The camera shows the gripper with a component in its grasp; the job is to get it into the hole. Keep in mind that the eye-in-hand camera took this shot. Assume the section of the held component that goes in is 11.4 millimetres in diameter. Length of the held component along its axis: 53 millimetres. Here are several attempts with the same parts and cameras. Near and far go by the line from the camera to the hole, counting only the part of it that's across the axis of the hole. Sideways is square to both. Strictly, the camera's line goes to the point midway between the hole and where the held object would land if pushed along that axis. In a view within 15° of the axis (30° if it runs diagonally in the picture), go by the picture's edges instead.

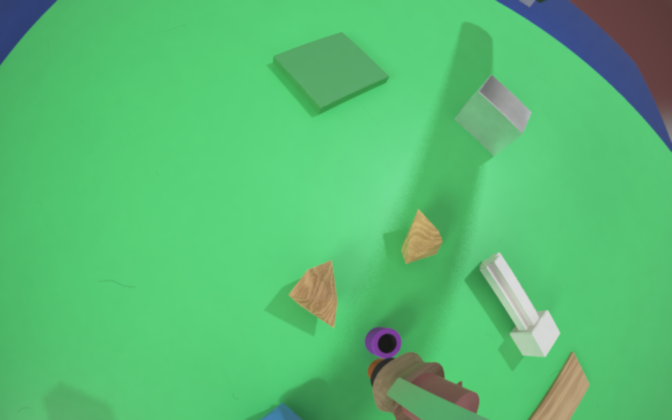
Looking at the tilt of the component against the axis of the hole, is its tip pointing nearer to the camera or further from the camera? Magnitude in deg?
nearer, 21°
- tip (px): x=377, y=368

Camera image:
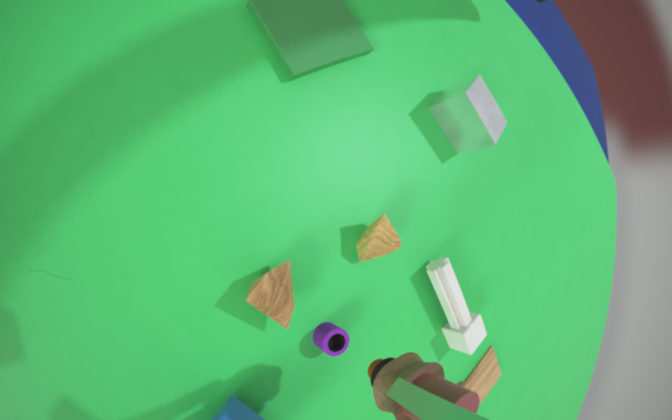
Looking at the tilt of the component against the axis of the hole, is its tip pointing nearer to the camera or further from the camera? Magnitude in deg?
0°
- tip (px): x=377, y=368

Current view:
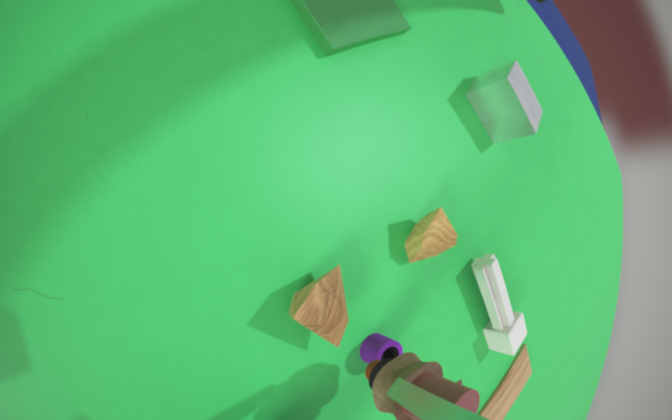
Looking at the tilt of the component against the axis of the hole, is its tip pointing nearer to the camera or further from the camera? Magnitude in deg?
nearer, 1°
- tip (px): x=374, y=370

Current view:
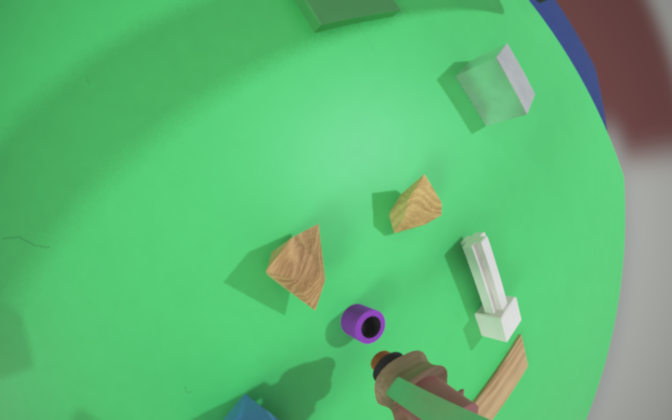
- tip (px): x=380, y=360

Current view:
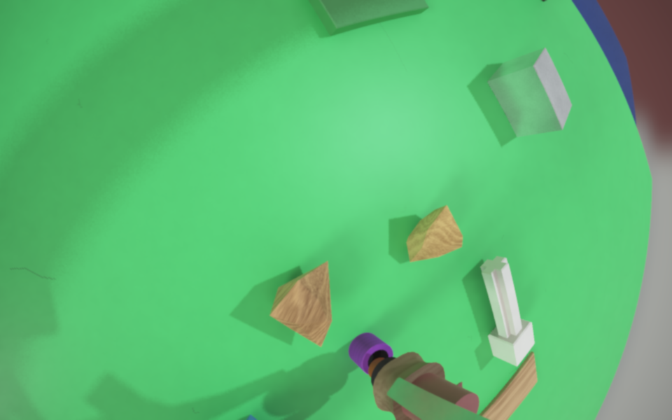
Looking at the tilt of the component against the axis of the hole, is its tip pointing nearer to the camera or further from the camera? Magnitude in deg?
0°
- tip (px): x=377, y=368

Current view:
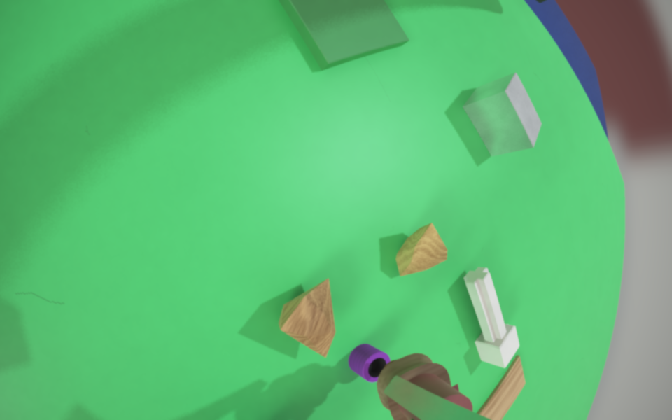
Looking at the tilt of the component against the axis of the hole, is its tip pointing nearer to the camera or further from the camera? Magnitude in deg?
further, 16°
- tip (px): x=393, y=370

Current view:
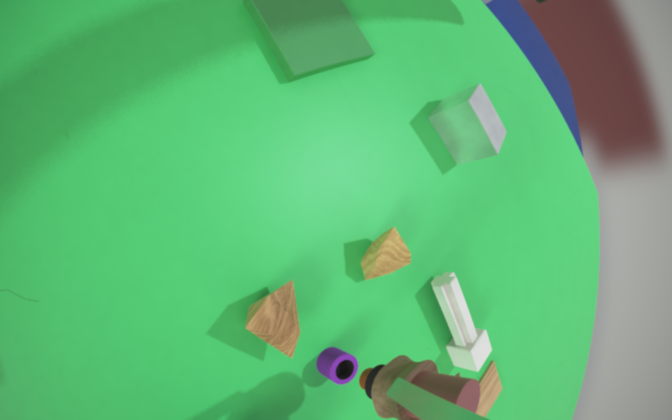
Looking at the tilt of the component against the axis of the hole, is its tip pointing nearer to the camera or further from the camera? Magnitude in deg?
nearer, 2°
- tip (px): x=367, y=378
